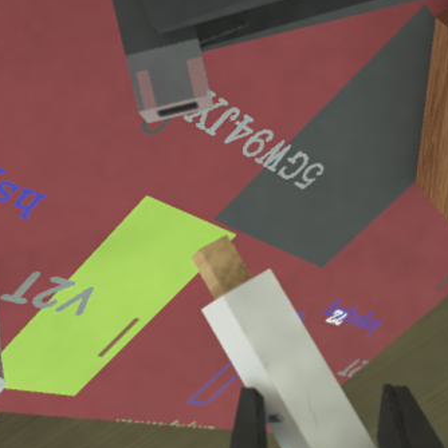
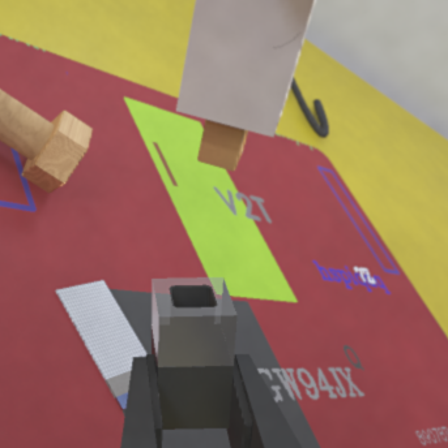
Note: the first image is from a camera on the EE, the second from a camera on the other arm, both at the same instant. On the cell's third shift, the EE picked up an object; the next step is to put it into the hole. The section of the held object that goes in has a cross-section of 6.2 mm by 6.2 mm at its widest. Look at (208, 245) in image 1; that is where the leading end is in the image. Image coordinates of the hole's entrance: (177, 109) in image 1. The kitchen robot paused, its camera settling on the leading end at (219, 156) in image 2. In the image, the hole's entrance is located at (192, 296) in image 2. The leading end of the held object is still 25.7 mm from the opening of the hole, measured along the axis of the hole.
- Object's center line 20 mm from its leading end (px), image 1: (265, 343)
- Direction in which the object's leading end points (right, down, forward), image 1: [-0.50, -0.86, 0.10]
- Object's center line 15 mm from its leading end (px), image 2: (239, 73)
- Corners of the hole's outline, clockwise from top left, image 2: (170, 286), (209, 285), (216, 306), (174, 307)
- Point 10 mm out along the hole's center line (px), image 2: (194, 245)
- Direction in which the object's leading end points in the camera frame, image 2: [-0.08, 0.75, 0.65]
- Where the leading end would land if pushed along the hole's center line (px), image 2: (211, 295)
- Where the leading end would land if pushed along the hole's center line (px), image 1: (175, 106)
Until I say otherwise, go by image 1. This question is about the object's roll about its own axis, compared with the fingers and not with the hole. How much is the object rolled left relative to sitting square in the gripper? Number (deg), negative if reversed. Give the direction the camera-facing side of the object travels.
-19
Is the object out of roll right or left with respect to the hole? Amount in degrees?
21° right
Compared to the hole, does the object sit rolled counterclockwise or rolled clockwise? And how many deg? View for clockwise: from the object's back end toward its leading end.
21° clockwise
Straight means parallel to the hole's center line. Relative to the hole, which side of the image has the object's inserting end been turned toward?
Left
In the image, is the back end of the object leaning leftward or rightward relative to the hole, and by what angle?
Rightward, 17°
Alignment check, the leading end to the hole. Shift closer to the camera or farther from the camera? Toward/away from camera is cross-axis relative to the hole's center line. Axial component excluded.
Farther
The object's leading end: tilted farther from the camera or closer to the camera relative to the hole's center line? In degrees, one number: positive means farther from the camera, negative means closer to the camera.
6
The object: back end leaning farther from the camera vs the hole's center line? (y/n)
No
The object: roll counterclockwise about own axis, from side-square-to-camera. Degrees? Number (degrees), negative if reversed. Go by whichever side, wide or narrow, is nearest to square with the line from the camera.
-19
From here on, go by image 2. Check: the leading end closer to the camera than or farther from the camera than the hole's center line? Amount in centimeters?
0.07 cm farther
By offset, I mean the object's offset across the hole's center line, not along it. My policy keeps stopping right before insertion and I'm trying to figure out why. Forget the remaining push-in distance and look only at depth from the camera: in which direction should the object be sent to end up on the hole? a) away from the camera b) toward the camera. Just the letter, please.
b
